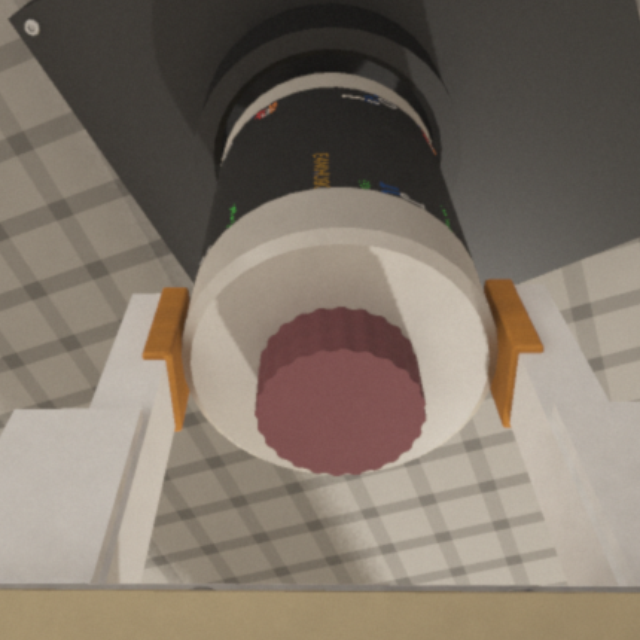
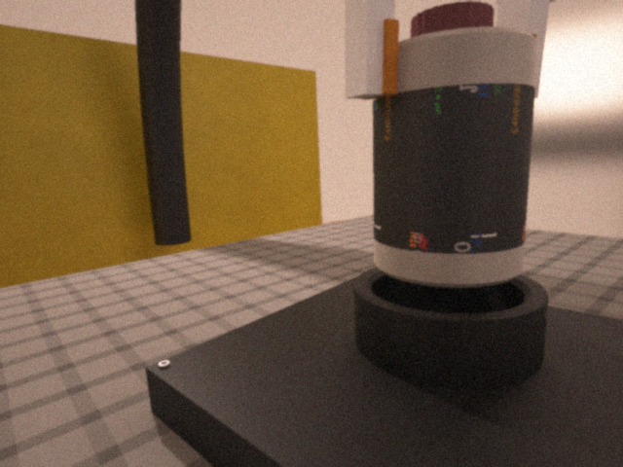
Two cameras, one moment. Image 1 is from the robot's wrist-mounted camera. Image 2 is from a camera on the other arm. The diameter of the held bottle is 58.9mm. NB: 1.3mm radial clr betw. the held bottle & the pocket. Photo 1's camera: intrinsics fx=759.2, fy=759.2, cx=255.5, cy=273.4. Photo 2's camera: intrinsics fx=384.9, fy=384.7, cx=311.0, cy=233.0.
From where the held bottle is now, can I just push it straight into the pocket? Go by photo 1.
Yes. It's lined up and straight, so guide it straight in.
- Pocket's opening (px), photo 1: [326, 162]
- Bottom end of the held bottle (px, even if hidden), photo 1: [327, 173]
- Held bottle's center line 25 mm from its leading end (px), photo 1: [329, 216]
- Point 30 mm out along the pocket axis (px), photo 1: [329, 211]
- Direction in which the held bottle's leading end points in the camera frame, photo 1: [0.06, -0.54, 0.84]
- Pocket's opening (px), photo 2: [443, 283]
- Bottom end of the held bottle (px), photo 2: [443, 266]
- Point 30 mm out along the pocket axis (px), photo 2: [444, 214]
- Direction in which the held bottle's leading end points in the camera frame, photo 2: [0.04, 0.98, 0.19]
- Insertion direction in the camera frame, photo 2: [0.05, 0.98, 0.19]
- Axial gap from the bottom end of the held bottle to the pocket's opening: 7.8 mm
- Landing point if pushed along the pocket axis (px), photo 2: [443, 283]
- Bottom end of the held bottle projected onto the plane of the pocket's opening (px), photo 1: [326, 162]
